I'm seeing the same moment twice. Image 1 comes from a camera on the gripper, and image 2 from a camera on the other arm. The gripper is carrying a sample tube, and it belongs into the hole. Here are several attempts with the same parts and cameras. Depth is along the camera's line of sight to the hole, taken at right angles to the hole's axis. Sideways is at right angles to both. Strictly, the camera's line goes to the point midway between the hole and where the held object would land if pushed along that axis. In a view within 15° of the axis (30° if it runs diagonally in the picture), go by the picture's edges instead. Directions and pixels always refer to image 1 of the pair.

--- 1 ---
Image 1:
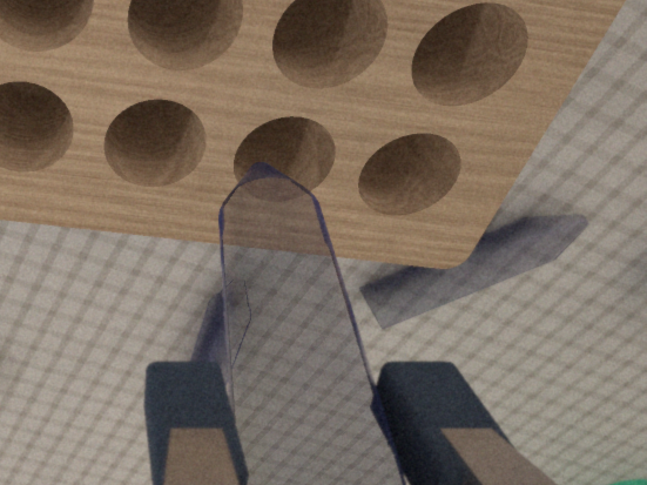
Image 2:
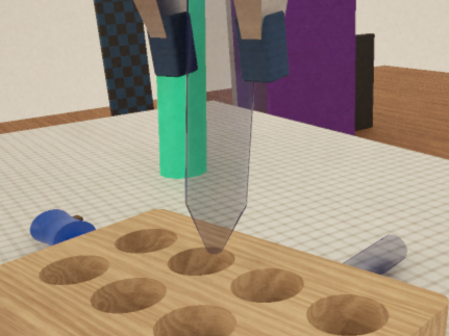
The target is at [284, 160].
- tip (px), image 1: [260, 171]
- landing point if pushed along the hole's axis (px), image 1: [254, 157]

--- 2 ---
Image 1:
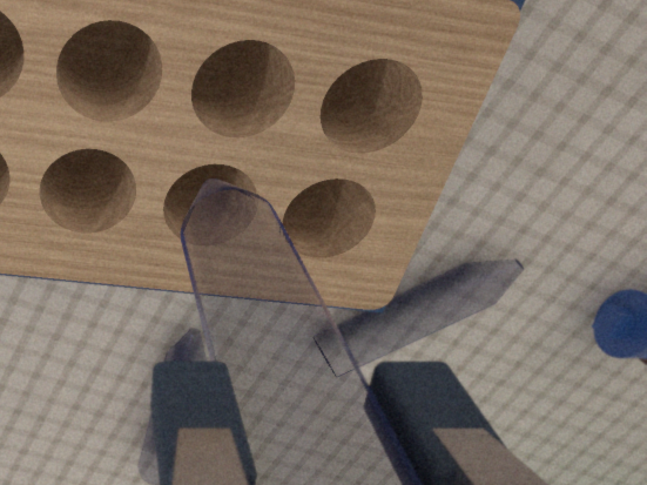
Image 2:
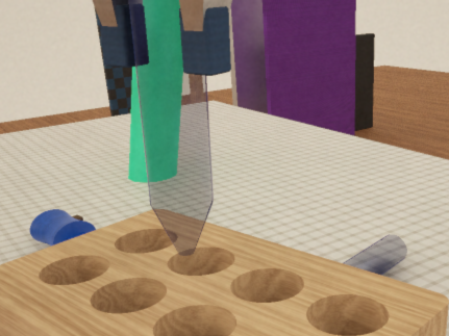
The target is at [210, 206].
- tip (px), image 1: [212, 187]
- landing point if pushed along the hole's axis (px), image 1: [205, 172]

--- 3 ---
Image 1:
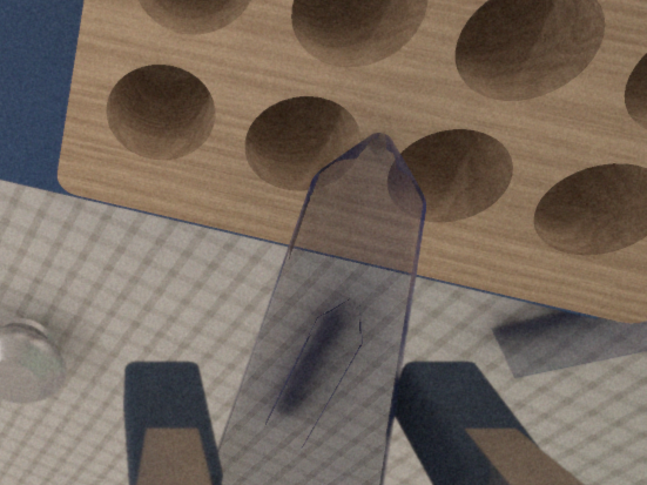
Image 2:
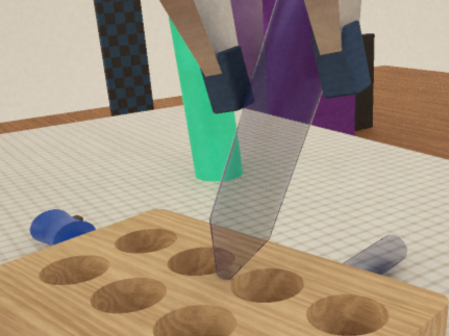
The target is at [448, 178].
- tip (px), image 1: [379, 142]
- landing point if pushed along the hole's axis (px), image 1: [378, 140]

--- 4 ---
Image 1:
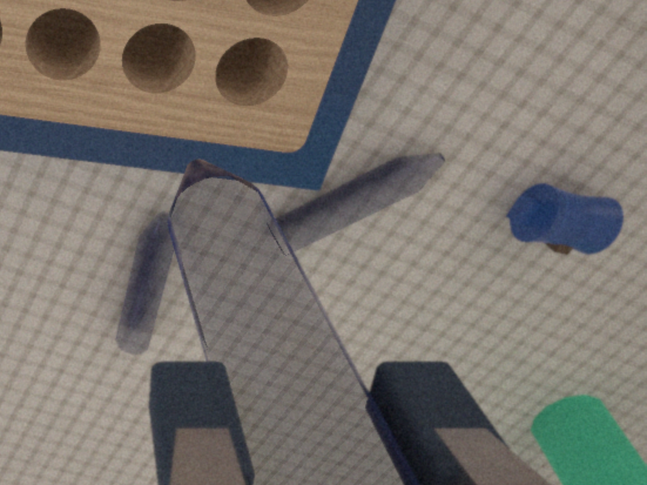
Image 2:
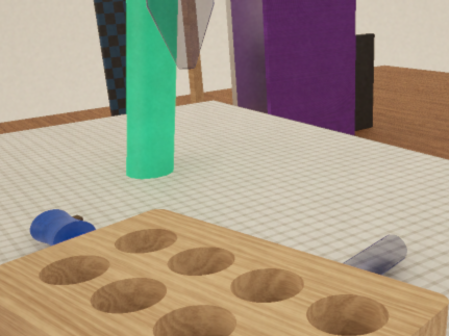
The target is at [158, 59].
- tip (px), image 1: [197, 168]
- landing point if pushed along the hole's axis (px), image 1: [158, 66]
